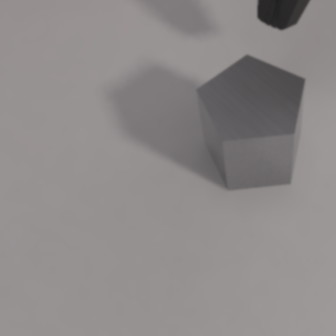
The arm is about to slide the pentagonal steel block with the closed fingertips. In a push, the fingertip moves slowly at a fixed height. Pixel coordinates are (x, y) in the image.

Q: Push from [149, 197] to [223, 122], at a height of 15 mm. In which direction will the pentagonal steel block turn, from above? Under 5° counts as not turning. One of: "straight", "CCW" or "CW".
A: CW
